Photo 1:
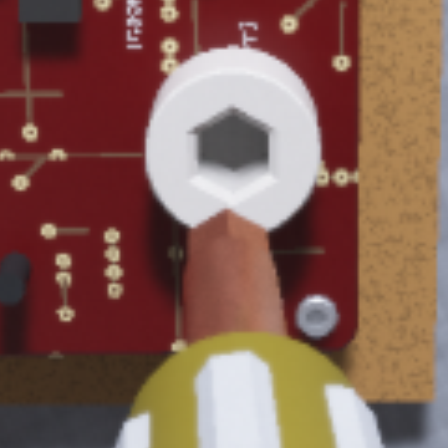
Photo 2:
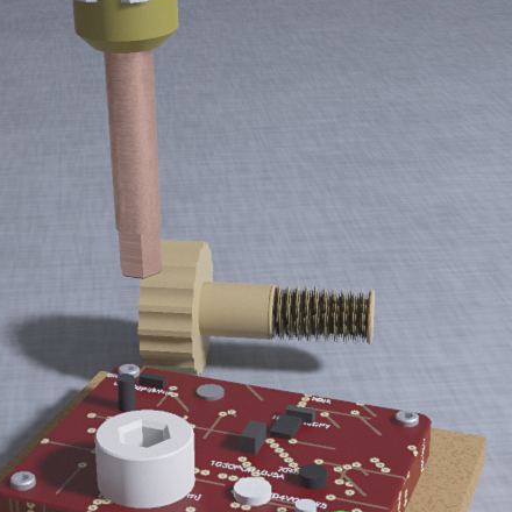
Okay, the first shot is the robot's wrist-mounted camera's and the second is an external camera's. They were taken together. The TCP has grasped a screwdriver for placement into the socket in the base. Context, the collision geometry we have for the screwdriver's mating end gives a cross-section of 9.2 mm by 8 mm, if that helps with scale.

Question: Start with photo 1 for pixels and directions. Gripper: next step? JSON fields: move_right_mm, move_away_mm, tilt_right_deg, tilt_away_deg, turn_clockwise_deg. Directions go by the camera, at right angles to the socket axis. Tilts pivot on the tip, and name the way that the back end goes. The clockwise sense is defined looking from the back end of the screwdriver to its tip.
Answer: {"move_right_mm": 0.2, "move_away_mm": 0.7, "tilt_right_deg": -3, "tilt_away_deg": 0, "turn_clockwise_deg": 0}
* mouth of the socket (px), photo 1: (232, 156)
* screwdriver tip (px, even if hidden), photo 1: (226, 249)
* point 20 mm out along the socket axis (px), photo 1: (230, 204)
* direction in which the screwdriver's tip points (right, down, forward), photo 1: [-0.01, -0.37, 0.93]
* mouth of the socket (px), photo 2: (144, 433)
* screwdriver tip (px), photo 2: (141, 270)
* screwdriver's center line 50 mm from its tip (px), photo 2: (126, 26)
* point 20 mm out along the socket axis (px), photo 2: (140, 349)
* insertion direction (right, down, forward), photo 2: [0.03, 0.91, 0.41]
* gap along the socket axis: 37.9 mm
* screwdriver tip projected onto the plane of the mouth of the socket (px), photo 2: (147, 433)
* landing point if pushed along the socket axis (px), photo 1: (231, 150)
